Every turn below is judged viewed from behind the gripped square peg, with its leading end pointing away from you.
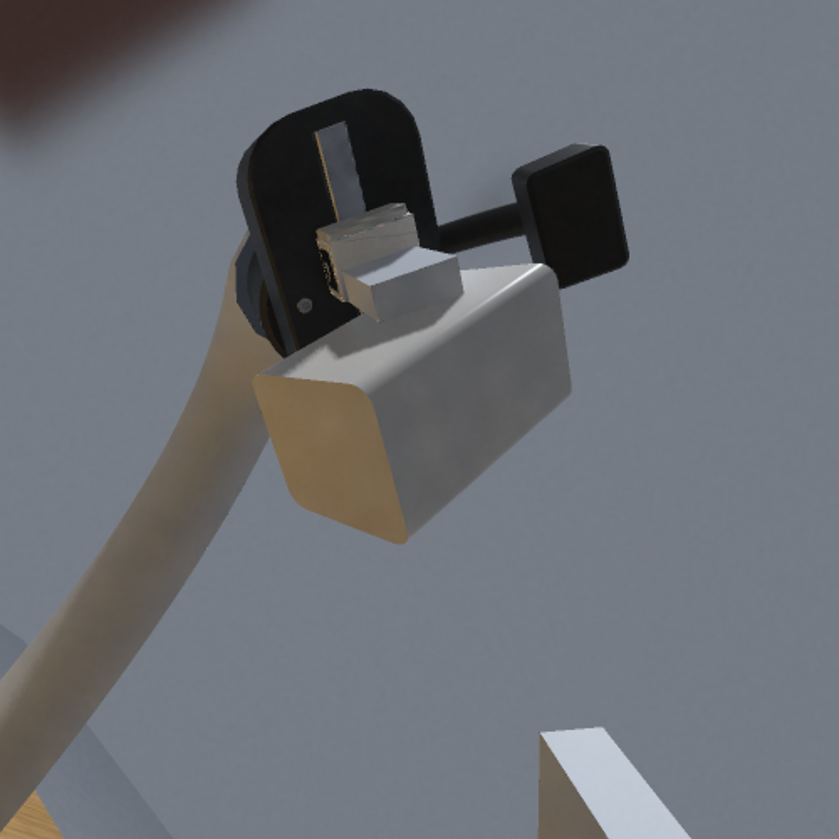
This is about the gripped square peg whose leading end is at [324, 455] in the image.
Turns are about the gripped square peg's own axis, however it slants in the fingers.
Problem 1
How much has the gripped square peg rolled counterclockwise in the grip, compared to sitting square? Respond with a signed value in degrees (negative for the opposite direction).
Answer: 0
